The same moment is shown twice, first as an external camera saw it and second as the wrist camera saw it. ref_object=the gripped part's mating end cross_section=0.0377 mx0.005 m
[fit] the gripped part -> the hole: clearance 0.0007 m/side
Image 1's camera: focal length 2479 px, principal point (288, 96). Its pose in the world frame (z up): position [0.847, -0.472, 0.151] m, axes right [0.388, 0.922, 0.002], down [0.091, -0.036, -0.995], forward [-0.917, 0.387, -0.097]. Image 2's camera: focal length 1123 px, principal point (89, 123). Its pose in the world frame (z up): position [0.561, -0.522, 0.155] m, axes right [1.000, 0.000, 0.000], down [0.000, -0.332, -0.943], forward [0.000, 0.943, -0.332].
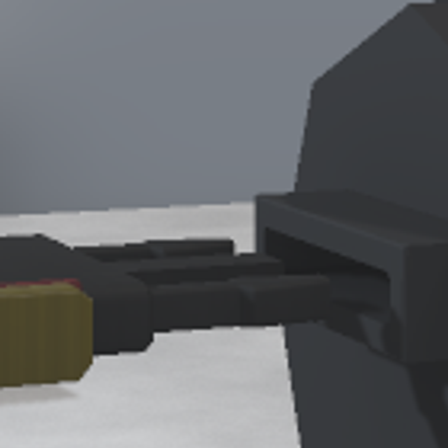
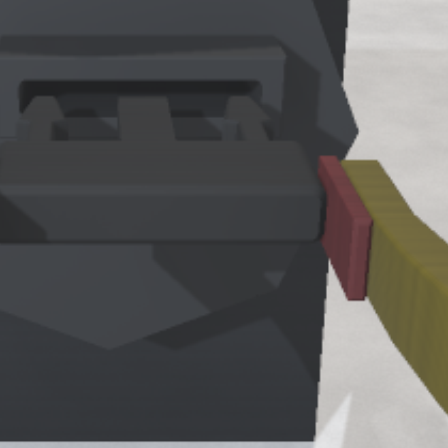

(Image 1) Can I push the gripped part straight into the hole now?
Yes. It's lined up and straight, so slide it straight in.

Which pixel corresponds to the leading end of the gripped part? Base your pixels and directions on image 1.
(274, 276)

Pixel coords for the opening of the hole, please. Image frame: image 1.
(322, 273)

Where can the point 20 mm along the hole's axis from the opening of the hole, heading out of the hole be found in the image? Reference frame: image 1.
(171, 283)

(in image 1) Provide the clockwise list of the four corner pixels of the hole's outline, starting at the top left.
(263, 226), (390, 272), (389, 326), (263, 274)

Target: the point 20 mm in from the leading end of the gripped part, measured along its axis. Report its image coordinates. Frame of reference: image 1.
(120, 287)

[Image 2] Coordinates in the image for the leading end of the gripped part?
(142, 111)

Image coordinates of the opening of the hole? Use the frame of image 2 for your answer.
(140, 98)

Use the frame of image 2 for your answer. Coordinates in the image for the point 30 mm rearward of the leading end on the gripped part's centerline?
(152, 186)

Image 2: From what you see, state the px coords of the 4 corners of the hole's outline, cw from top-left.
(18, 79), (262, 79), (260, 117), (19, 117)

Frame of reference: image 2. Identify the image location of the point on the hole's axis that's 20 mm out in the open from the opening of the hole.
(146, 142)

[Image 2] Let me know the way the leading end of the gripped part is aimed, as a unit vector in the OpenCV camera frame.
[0.00, -0.33, 0.94]

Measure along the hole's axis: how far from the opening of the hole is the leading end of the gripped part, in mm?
6.5 mm

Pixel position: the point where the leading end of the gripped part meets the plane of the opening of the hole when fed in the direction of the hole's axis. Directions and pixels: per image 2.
(140, 98)

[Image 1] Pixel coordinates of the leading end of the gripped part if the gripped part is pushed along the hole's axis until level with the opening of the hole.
(322, 273)
